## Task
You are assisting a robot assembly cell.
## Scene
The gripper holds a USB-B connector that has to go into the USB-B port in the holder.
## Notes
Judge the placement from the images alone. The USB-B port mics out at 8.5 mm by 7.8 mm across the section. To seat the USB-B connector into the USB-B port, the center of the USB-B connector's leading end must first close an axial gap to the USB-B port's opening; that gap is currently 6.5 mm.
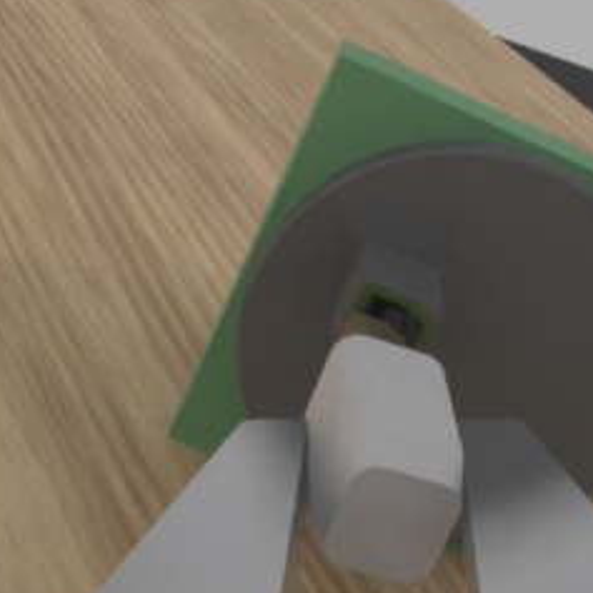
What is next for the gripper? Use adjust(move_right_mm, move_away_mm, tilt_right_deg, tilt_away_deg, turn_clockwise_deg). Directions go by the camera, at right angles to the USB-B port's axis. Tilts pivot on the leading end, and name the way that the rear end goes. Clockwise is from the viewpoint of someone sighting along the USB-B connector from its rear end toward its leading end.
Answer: adjust(2.3, 1.2, -5, -2, 3)
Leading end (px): [366, 347]
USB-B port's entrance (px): [386, 333]
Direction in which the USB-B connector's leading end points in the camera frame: [-0.10, -0.45, 0.89]
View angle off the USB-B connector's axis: 28°
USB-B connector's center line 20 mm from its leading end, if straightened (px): [364, 425]
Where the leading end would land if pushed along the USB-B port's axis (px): [367, 324]
